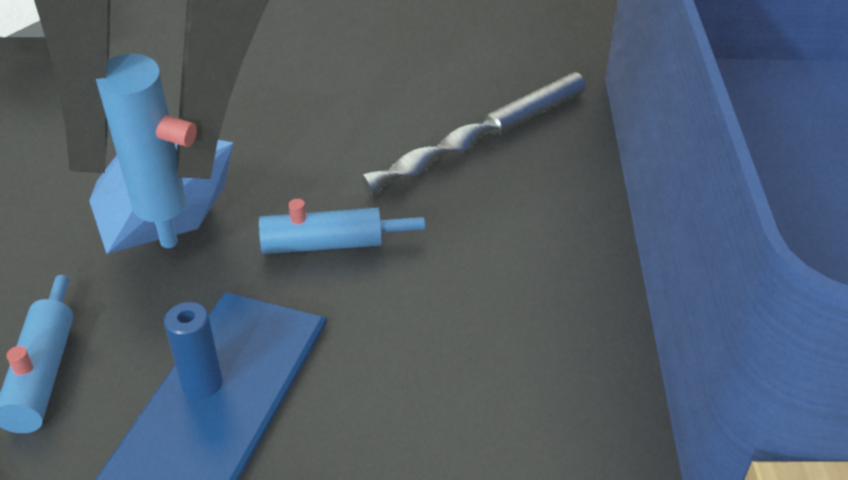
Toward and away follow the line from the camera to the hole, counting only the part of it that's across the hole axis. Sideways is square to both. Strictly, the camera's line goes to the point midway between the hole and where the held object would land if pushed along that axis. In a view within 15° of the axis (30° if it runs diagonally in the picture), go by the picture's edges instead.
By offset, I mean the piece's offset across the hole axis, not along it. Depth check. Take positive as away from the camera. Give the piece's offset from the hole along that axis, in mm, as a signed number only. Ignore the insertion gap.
+3
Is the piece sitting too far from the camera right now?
Yes
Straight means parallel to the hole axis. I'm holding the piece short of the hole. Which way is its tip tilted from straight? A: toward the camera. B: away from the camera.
B
